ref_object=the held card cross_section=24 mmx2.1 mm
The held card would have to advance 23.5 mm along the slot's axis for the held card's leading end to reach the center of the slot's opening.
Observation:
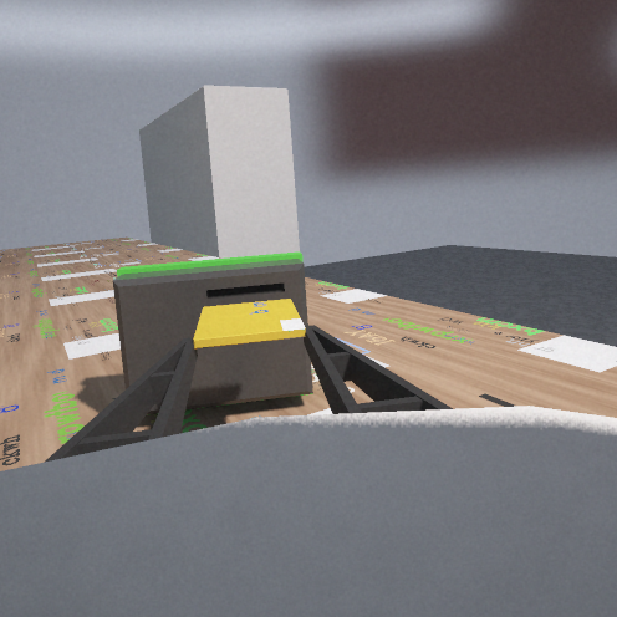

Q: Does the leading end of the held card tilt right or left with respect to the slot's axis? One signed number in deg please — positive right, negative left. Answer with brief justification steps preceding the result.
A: Leading end at (247, 306)
30 mm back along its center line: (250, 335)
If it were straight, that would be at (251, 334)
The difference has a component of 1.3 px left
At about 4.61 px/mm, that's 1.3 / 4.61 = 0.3 mm
Its back end leans asin(0.3 / 30) = 1° that way, so its leading end points right
So: +1

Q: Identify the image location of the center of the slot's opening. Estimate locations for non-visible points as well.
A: (245, 291)

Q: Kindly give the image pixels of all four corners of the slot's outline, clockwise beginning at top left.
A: (206, 290), (284, 282), (284, 291), (207, 299)

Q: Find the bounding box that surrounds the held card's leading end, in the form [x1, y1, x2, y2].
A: [203, 298, 291, 314]

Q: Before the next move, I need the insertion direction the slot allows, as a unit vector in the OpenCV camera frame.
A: [-0.14, -0.11, 0.98]

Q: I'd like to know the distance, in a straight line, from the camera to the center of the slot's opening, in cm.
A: 16.7 cm

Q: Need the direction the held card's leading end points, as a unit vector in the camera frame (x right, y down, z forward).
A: [-0.14, -0.11, 0.98]

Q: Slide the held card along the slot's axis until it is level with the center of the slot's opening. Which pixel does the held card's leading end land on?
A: (245, 291)

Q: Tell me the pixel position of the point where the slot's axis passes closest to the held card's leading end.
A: (248, 306)

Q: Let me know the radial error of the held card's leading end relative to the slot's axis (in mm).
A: 0.1
